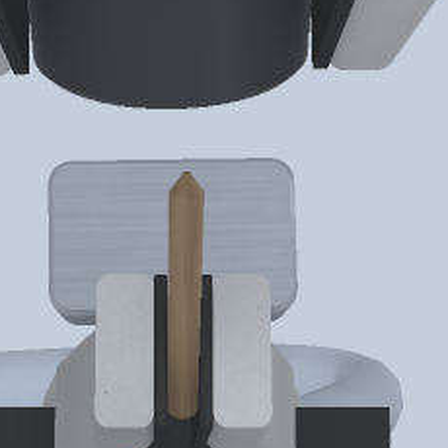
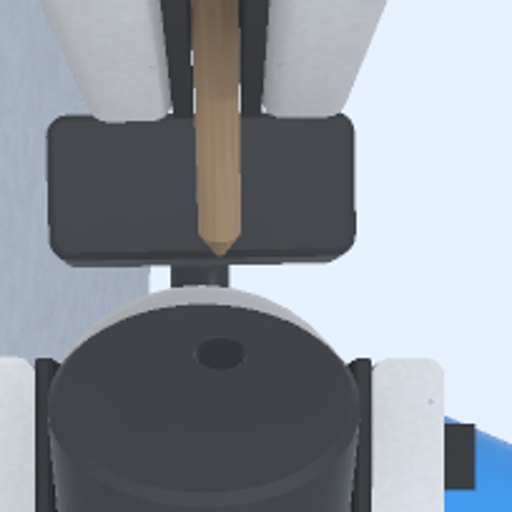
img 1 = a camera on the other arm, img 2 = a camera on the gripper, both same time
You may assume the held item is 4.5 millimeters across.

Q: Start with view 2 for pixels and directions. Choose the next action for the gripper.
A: Shift the held item 2.6 mm towards the camera. Then guide it straight in.
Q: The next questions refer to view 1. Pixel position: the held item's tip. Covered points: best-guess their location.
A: (187, 172)
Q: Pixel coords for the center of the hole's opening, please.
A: (186, 77)
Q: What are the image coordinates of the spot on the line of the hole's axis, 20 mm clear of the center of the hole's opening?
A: (188, 225)
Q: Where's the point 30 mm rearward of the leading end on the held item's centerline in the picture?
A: (183, 368)
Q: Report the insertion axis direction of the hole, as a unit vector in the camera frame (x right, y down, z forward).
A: [-0.01, -0.79, -0.61]
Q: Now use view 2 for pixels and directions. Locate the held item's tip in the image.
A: (220, 253)
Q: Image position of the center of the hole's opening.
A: (220, 352)
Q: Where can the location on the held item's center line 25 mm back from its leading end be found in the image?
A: (215, 23)
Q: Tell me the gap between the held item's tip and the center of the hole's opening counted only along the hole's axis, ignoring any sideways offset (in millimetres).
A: 11.1 mm
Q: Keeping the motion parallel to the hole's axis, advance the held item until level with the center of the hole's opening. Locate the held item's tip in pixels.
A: (218, 337)
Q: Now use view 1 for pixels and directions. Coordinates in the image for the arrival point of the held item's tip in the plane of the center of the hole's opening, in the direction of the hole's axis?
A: (186, 86)
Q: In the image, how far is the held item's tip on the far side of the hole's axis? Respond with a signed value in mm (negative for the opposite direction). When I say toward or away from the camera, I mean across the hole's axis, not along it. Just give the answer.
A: -2.6
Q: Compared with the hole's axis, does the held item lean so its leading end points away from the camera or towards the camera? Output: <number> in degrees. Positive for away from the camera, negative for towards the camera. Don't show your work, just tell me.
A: 1.3
